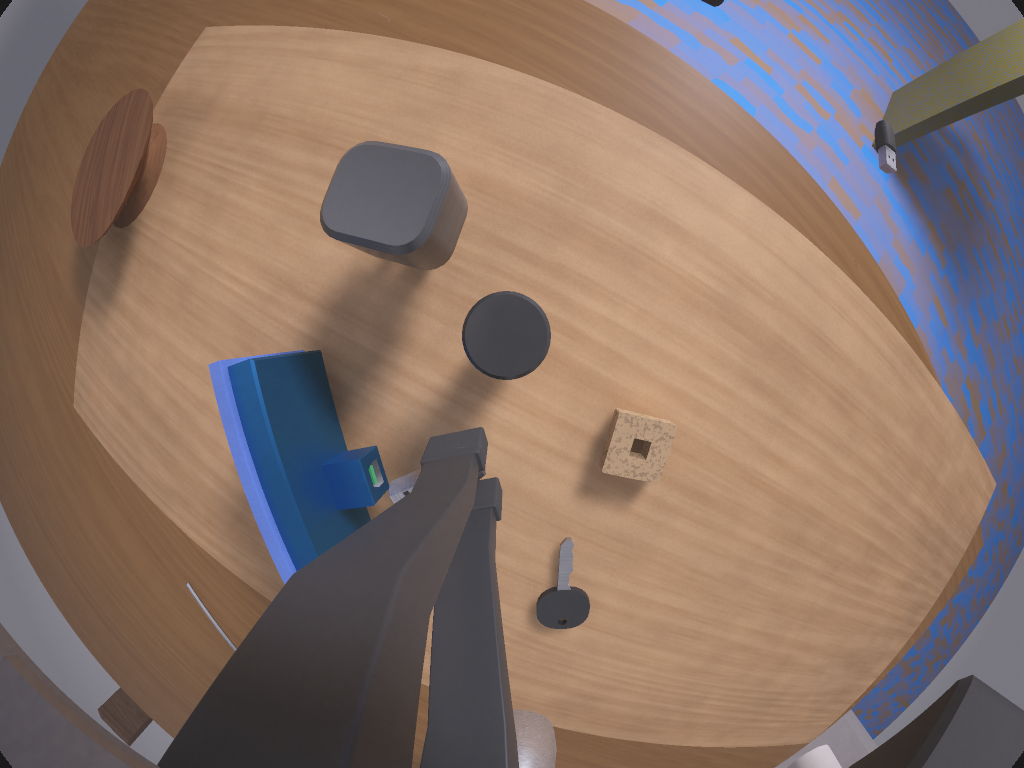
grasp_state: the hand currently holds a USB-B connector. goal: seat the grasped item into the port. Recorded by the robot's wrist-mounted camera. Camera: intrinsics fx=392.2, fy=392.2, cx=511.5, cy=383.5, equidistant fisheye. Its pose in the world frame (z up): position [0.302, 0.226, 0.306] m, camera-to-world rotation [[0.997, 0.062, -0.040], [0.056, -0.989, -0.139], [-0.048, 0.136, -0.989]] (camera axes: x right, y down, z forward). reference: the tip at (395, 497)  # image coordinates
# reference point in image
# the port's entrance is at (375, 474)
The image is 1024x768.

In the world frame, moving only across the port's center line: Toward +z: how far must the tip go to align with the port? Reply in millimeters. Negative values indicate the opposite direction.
-10.0
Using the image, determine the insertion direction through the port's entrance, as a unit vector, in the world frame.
[-0.96, -0.28, 0.00]
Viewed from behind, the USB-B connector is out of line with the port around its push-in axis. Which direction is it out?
Counterclockwise
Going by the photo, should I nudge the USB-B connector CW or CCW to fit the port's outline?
Nudge it 12.3° CW.
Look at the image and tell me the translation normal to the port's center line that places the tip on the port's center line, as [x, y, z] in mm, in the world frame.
[-1.5, 5.2, -10.0]
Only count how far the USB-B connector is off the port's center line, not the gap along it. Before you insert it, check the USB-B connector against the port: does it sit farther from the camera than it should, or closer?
Closer
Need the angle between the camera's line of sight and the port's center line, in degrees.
63.5
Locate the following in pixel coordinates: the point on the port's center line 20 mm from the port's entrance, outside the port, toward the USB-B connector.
(430, 465)
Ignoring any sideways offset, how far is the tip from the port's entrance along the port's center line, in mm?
9.3 mm
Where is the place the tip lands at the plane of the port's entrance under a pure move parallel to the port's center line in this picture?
(369, 500)
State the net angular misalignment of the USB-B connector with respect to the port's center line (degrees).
12.6
